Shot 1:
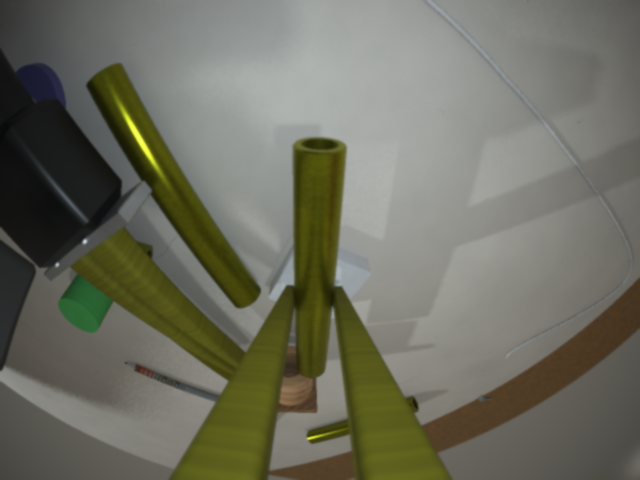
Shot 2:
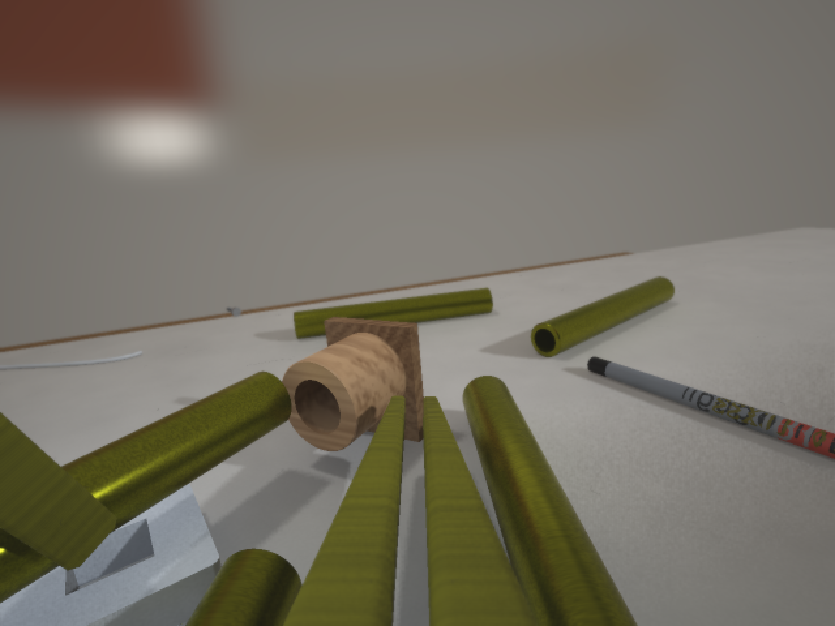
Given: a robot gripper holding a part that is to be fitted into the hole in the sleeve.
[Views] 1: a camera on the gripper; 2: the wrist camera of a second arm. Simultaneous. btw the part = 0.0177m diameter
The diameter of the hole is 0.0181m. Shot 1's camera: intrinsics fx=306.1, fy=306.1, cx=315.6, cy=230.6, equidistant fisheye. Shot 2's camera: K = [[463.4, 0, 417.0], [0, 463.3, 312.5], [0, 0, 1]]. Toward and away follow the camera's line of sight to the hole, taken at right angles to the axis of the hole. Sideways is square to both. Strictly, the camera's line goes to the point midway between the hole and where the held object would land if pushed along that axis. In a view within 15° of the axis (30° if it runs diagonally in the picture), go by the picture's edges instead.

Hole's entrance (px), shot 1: (288, 365)
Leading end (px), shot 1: (311, 365)
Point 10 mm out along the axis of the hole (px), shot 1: (287, 356)
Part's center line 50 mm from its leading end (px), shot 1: (313, 311)
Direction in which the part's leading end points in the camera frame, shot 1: [-0.03, 0.83, 0.56]
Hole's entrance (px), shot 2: (316, 407)
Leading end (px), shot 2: (270, 398)
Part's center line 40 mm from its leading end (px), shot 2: (143, 468)
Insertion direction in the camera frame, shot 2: [0.48, -0.26, 0.84]
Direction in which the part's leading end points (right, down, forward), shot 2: [0.48, -0.26, 0.84]
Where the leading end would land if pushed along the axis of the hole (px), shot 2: (282, 391)
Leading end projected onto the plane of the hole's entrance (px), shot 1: (311, 370)
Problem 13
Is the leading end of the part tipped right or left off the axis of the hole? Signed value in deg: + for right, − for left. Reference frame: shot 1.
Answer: 0
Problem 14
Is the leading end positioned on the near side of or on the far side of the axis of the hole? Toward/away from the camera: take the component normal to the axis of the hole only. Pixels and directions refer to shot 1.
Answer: Near side
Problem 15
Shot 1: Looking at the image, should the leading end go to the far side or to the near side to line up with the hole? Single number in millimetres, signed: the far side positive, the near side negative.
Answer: 3.6
